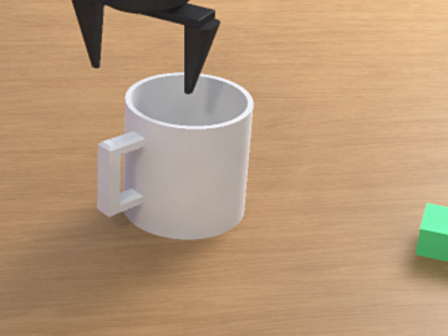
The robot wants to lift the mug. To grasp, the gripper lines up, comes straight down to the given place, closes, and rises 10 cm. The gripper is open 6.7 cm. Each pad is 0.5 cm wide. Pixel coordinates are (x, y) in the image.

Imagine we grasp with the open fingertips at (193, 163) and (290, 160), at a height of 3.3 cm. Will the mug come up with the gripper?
Yes
